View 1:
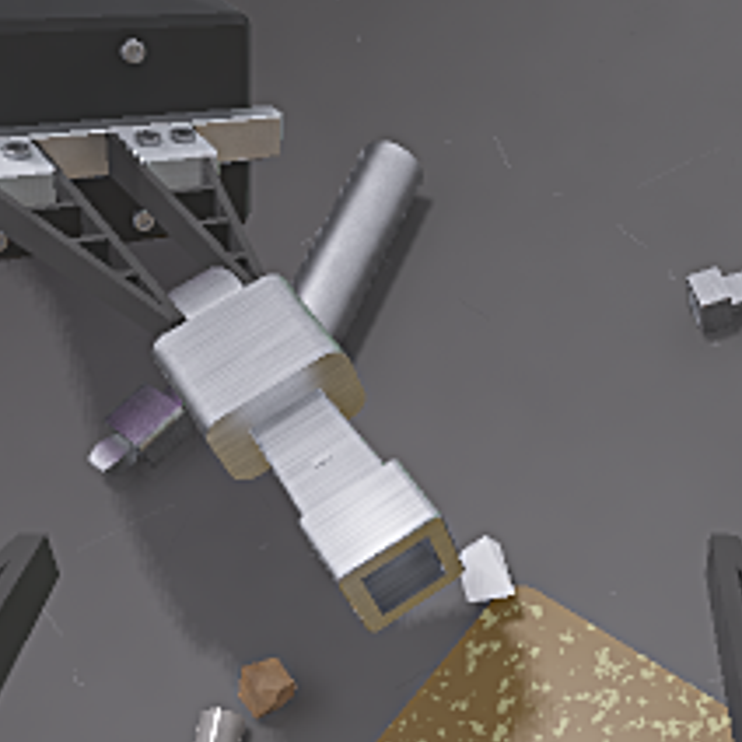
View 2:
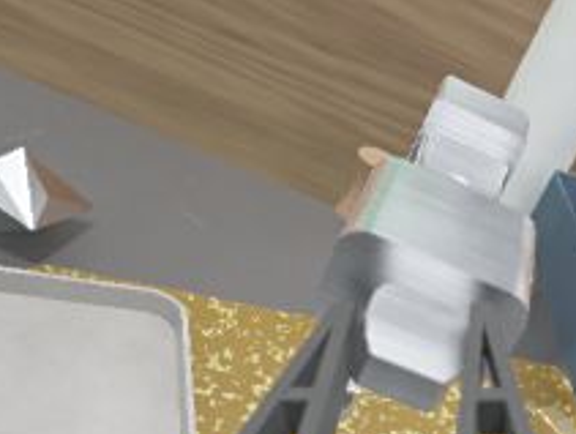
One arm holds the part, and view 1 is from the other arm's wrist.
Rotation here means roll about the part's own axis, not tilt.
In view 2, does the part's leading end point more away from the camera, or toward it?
Away
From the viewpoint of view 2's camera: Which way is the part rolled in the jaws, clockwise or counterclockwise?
Clockwise
